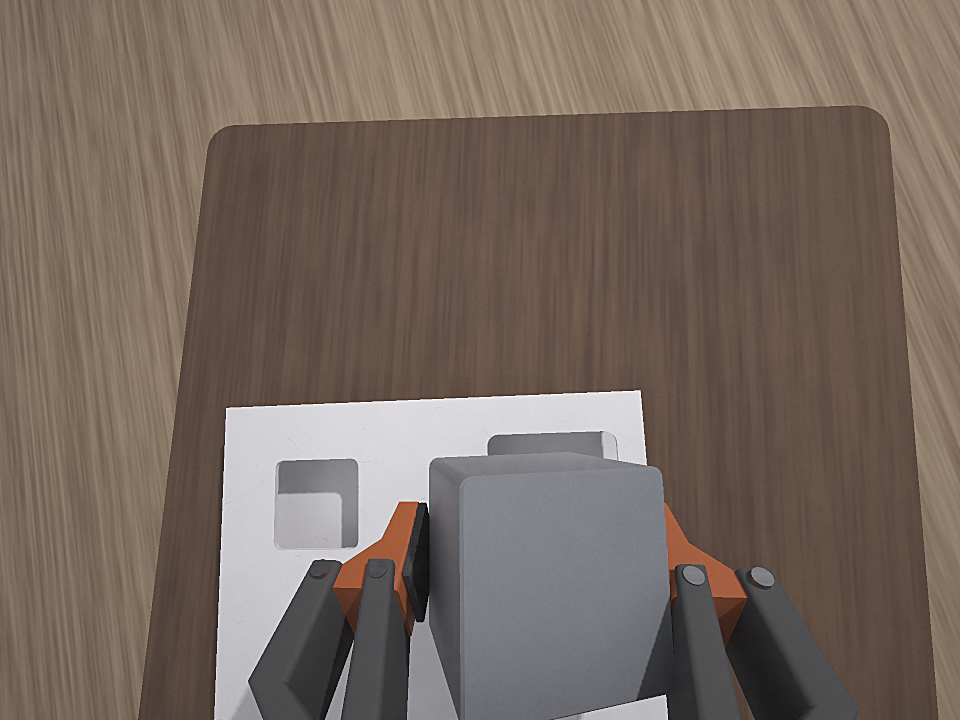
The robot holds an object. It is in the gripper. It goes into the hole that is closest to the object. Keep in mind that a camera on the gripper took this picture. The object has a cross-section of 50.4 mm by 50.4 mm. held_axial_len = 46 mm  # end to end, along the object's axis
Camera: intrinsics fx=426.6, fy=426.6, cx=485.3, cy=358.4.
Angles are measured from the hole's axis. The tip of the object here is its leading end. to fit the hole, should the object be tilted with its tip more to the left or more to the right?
right
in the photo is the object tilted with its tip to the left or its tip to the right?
left
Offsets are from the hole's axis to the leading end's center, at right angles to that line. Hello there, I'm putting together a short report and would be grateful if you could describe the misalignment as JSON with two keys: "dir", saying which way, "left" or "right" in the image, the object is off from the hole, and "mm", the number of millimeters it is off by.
{"dir": "left", "mm": 17.7}
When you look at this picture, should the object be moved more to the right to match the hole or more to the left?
right
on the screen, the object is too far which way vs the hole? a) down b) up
a
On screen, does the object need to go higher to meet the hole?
Yes
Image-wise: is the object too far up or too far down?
Too far down
